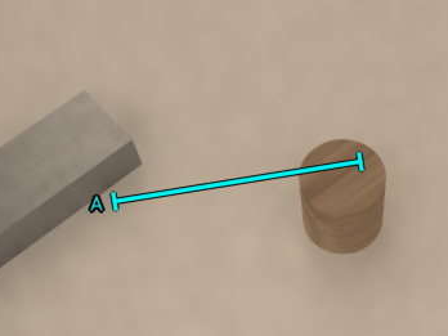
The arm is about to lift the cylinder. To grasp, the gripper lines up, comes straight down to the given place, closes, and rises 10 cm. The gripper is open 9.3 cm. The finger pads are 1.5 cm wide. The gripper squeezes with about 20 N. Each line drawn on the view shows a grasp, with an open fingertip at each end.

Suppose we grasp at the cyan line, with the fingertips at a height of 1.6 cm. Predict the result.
A finger hits the cylinder on the way in.
